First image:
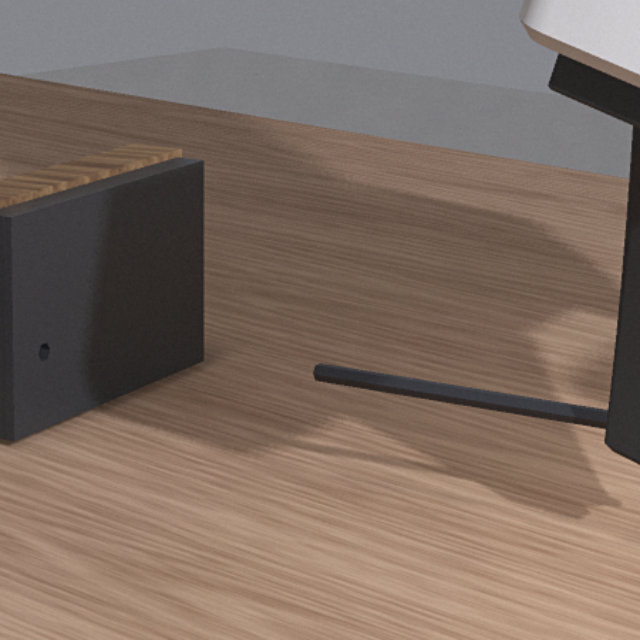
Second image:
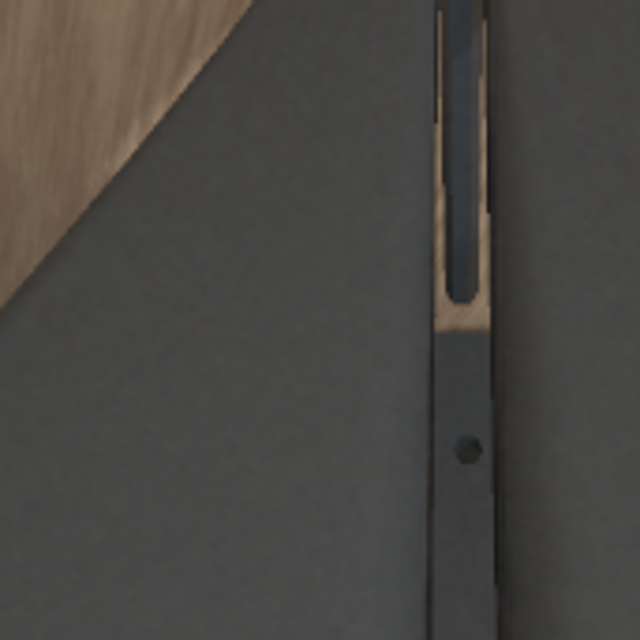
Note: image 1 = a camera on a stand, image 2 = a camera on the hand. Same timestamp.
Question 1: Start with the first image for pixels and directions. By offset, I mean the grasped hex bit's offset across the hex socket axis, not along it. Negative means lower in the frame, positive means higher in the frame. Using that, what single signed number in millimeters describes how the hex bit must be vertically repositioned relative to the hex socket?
-5 mm
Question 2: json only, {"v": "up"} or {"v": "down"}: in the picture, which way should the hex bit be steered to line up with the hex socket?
{"v": "down"}
